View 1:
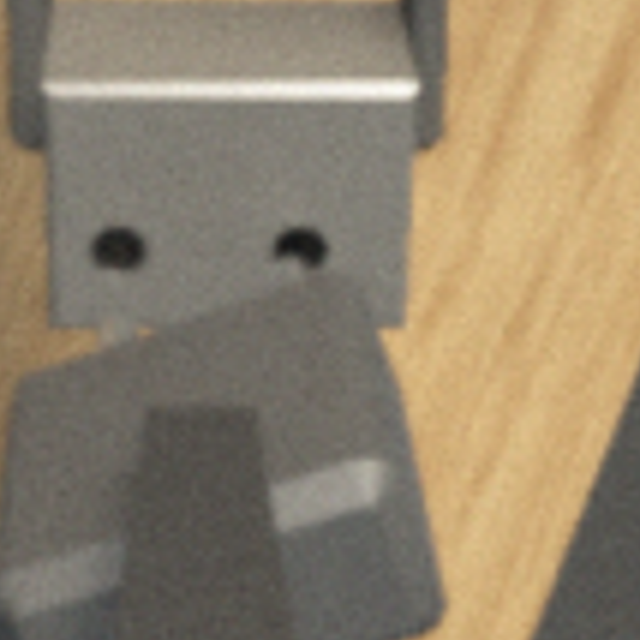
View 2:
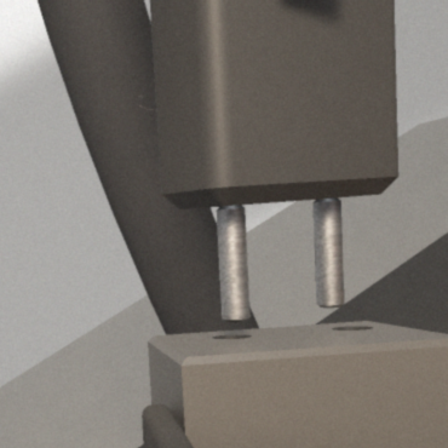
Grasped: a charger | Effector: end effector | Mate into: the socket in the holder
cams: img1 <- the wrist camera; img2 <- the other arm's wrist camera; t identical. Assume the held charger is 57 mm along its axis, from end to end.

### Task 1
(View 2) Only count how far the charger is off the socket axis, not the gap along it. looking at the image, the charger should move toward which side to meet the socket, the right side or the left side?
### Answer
the right side

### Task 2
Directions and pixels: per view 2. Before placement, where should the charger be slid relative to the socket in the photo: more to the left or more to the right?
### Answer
It should be slid more to the right.

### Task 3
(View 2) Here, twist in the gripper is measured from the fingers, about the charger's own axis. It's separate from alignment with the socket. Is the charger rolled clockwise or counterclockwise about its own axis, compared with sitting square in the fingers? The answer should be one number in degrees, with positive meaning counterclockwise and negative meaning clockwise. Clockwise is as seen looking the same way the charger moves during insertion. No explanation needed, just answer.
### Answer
+20

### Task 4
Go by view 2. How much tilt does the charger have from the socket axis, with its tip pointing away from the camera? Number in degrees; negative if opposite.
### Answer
+4

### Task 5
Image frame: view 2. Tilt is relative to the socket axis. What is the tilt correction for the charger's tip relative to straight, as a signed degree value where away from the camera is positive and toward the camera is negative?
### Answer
-4°

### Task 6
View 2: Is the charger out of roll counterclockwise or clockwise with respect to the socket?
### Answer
counterclockwise

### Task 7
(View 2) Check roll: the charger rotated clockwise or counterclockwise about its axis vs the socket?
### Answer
counterclockwise

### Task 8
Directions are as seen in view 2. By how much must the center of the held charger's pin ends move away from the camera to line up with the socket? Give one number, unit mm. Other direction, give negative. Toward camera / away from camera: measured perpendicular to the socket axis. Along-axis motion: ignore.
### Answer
-5

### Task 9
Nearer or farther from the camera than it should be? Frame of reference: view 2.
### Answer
farther

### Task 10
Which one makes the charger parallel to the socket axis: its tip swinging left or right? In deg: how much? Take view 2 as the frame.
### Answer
1° right

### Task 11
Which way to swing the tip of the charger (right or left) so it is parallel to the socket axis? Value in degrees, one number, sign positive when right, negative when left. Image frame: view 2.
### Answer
+1
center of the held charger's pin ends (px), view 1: [203, 302]
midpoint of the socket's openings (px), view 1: [209, 251]
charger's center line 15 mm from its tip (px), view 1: [206, 372]
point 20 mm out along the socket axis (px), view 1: [211, 353]
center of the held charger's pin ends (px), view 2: [284, 313]
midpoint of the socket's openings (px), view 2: [292, 332]
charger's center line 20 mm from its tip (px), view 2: [279, 189]
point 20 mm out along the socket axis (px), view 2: [285, 203]
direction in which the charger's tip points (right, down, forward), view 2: [0.08, 0.99, 0.10]
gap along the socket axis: 3 mm
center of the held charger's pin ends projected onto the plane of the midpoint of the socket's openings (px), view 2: [285, 329]
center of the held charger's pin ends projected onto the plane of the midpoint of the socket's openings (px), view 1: [202, 290]

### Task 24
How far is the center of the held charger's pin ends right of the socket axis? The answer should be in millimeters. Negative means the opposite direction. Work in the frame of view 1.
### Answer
-1

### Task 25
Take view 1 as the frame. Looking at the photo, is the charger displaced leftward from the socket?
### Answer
Yes
